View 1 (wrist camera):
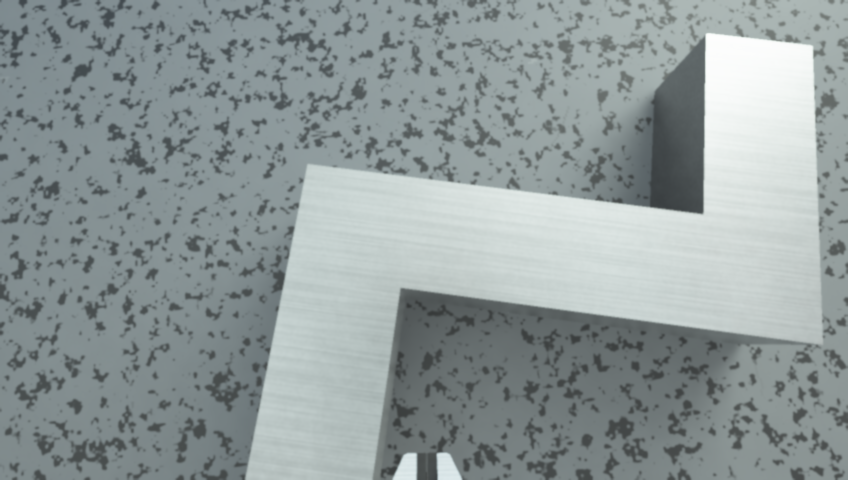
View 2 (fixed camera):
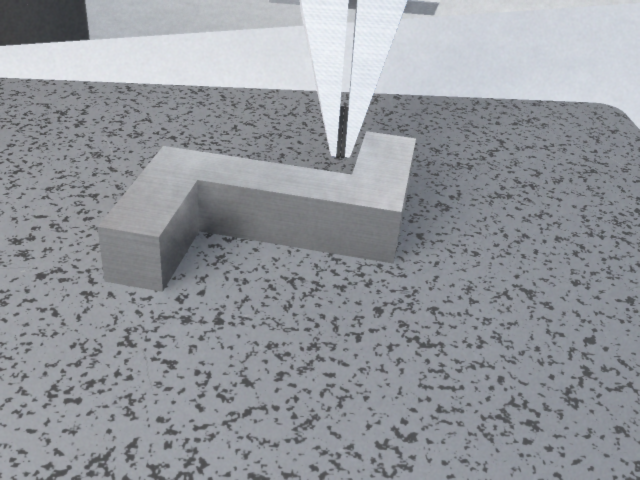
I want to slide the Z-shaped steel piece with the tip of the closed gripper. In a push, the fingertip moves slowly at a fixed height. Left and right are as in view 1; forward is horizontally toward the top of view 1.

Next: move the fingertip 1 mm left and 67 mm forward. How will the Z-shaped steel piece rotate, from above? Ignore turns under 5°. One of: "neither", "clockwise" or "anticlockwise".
clockwise
